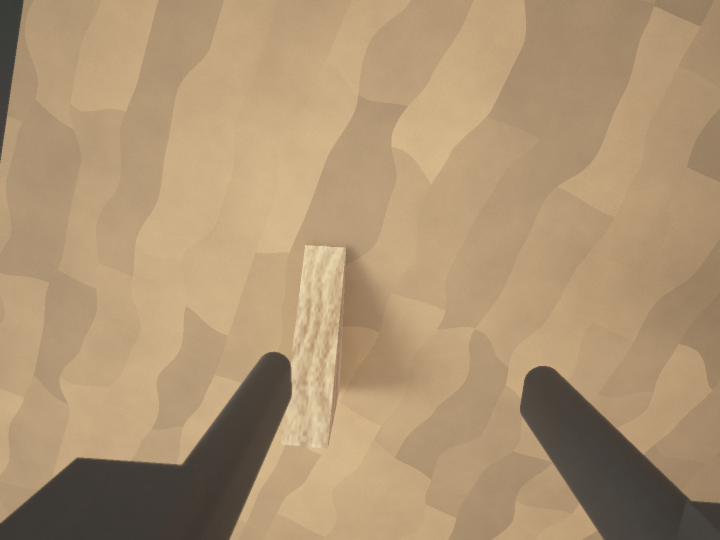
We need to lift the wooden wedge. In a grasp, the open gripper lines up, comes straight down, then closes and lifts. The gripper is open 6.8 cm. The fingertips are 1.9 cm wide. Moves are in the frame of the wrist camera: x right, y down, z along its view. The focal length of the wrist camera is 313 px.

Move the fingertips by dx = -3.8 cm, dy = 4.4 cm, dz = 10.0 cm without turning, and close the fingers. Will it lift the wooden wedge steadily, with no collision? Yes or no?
Yes

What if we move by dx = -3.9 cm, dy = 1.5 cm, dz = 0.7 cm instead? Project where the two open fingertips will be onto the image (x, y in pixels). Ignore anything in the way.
(176, 417) and (384, 430)

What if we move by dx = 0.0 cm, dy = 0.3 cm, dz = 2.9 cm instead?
(308, 361) and (482, 370)
